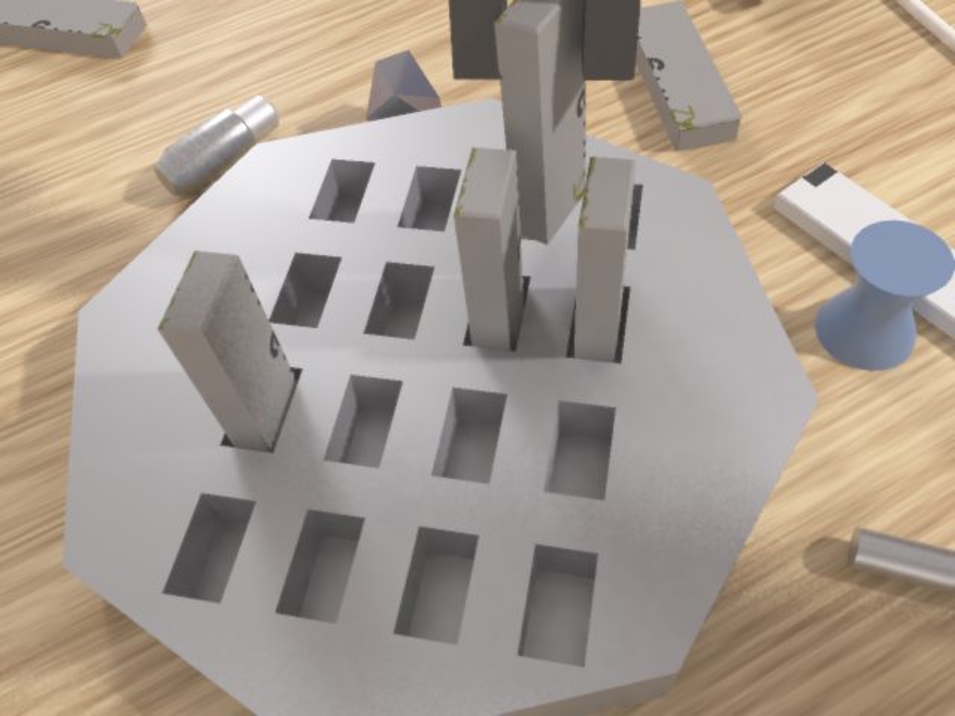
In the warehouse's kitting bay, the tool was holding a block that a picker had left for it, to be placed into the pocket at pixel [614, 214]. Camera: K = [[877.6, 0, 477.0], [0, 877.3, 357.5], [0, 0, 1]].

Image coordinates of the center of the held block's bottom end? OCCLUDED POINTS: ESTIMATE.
x=550, y=214
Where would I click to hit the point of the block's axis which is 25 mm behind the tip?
x=546, y=140
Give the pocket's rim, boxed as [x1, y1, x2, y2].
[583, 180, 643, 250]
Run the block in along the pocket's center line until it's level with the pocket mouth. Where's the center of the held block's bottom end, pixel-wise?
x=550, y=242
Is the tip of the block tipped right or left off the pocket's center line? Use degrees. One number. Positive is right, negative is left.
1.3
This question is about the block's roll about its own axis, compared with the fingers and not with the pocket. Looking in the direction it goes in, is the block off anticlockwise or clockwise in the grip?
clockwise
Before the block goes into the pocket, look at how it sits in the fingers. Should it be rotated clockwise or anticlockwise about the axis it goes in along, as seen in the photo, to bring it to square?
It should be rotated anticlockwise.
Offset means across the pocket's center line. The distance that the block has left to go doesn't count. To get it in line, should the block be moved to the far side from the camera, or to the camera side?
To the far side from the camera, 10.7 mm.
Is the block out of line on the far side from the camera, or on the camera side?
On the camera side, 10.7 mm.
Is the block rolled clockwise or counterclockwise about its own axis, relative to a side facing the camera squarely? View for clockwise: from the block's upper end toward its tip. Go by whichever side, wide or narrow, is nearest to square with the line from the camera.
Clockwise
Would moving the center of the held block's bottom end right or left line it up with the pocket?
Right
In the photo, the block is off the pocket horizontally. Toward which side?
The left side
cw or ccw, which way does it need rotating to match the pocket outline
ccw
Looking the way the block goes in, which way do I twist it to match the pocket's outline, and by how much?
Counterclockwise, 20.7°
